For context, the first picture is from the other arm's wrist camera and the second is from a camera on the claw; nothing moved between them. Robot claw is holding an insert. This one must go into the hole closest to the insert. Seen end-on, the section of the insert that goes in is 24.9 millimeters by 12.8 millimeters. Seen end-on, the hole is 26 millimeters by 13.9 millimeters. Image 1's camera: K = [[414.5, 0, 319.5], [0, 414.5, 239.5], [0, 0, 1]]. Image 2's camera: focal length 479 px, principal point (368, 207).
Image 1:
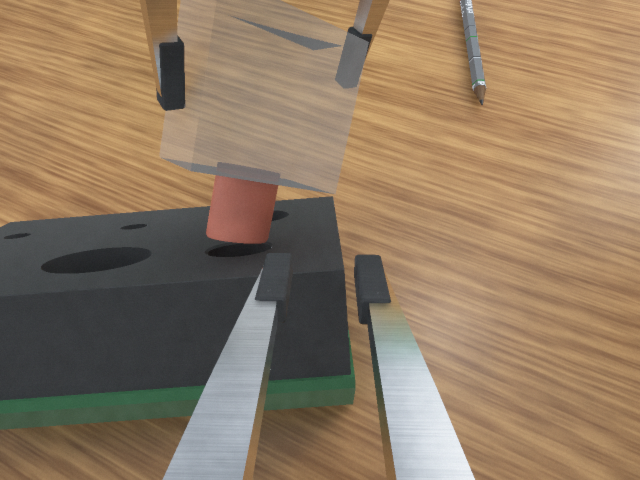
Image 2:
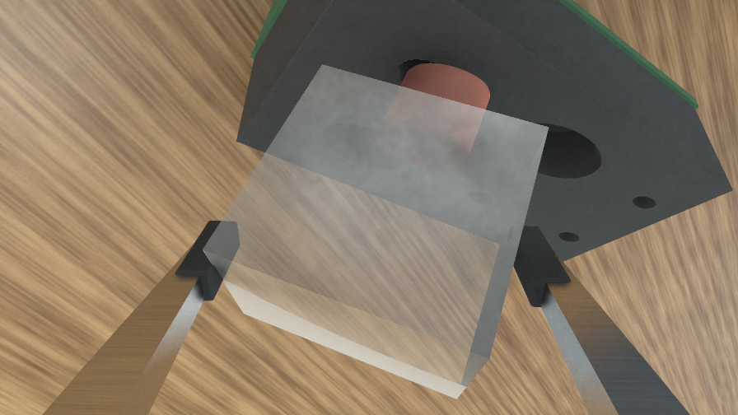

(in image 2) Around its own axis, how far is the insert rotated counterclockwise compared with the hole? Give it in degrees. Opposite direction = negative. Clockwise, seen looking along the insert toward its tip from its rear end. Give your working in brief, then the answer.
Across its tip, its midline runs from (410, 72) to (488, 93)
Matched to the hole, that would run from (419, 56) to (477, 107)
So it's rolled about 34° counterclockwise
Answer: 34
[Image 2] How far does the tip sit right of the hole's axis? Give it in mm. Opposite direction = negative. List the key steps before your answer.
Tip at (448, 82), hole at (433, 85)
Gap along the axis ≈ 7.6 mm
Pushed straight in, it lands at (447, 64)
Its miss has a component of 14.9 px right
Scale that way ≈ 3.34 px/mm
Offset = 14.9 / 3.34 = 4.5 mm
Answer: 4.5
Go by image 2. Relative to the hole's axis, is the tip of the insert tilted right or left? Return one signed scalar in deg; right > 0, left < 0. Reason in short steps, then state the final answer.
Tip at (448, 82)
50 mm back along its center line: (388, 222)
If it were straight, that would be at (463, 234)
The difference has a component of 73.4 px left
At about 4.29 px/mm, that's 73.4 / 4.29 = 17.1 mm
Its rear end leans asin(17.1 / 50) = 20° that way, so its tip points right
Answer: 20
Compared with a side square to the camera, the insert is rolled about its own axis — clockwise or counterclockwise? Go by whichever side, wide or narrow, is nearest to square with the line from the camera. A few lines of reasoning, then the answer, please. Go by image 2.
Across its tip, its midline runs from (410, 72) to (488, 93)
Square to the camera, that would run from (411, 67) to (486, 98)
So it's rolled about 10° counterclockwise
Answer: counterclockwise
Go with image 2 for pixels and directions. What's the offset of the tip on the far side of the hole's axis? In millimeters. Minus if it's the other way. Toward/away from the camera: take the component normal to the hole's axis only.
-7.5
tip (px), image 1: (237, 238)
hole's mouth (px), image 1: (238, 248)
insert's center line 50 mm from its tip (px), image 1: (261, 103)
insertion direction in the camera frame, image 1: [0.08, 0.92, 0.39]
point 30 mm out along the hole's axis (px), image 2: (439, 161)
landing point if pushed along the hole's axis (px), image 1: (240, 257)
